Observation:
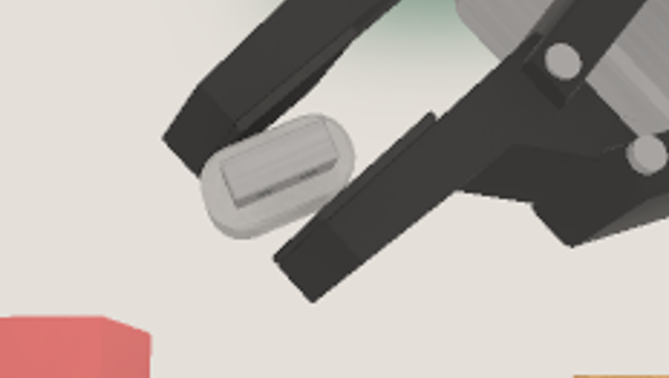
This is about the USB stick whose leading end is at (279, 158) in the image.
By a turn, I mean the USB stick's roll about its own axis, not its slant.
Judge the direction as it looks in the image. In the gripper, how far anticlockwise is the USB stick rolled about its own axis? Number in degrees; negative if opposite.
-19
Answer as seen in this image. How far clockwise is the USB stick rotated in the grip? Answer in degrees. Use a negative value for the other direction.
19
